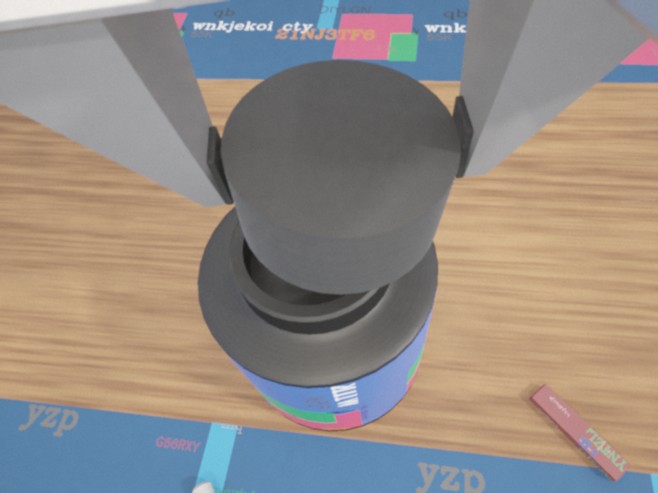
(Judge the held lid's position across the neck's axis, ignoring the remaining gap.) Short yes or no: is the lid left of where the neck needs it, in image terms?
No
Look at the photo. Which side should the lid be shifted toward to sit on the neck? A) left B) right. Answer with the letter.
A
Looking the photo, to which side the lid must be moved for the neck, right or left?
Left
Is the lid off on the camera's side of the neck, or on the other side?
the other side
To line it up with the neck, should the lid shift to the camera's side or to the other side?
the camera's side
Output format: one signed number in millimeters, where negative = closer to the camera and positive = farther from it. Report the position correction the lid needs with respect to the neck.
-5.6
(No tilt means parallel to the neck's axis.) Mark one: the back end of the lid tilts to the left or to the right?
right
